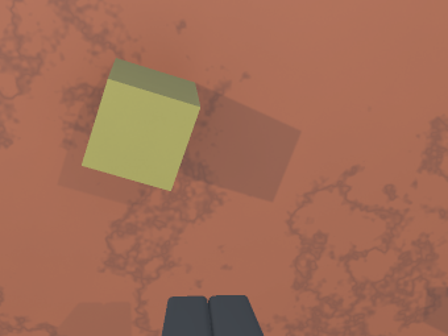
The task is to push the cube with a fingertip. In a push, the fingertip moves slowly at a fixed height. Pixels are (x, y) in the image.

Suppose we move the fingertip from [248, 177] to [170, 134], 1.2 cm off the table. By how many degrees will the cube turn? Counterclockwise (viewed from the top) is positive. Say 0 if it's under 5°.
0

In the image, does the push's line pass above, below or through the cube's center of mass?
Through it

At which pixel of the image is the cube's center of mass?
[141, 121]

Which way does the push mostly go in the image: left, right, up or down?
left
